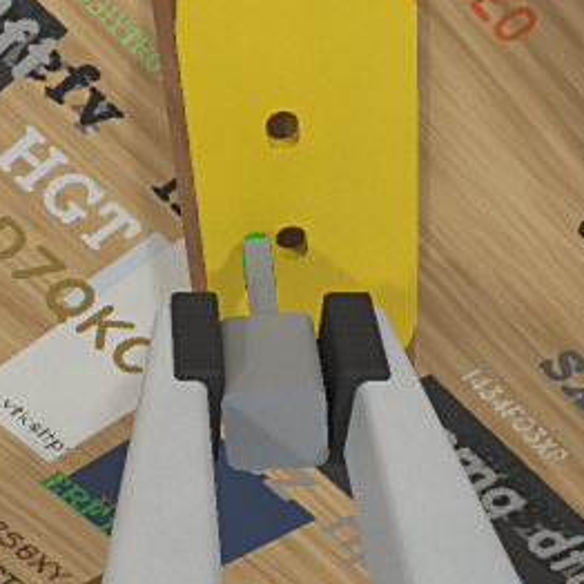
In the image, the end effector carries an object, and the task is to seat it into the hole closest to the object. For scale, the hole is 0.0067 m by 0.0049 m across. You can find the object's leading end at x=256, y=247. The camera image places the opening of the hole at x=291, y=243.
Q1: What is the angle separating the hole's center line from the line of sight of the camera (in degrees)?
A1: 37°
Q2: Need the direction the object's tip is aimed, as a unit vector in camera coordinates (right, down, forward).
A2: [0.05, -0.51, 0.86]
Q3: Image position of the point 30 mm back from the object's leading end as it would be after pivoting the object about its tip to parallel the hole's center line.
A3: x=277, y=379
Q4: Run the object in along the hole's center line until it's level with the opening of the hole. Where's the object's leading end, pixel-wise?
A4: x=255, y=241
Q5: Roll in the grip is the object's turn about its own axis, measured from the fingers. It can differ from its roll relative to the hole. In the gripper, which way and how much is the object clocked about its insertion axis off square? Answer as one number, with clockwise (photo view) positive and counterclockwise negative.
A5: -7°
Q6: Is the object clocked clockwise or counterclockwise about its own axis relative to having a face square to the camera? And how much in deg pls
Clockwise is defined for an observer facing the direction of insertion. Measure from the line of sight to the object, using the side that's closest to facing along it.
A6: Clockwise, 1°
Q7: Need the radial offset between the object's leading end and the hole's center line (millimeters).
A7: 6 mm
